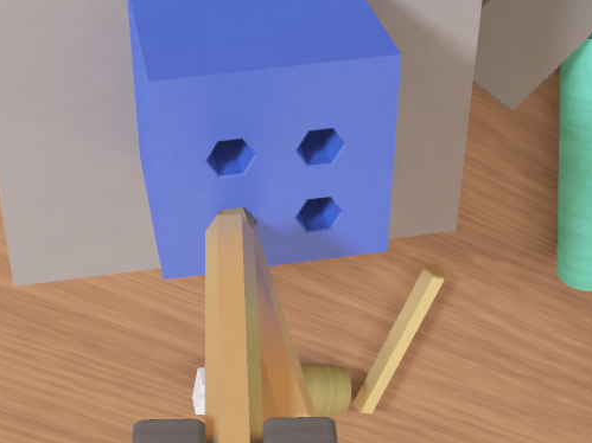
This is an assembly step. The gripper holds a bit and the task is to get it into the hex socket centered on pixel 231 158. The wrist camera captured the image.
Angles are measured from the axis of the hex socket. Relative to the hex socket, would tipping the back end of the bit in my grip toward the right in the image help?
Yes

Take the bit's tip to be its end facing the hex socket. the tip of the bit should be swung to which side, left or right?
left

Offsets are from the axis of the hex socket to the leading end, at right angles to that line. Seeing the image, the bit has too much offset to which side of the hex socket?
The left

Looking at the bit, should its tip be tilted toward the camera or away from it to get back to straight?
away

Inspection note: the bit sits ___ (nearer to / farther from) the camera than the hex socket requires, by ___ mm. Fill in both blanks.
Farther from, 3.9 mm
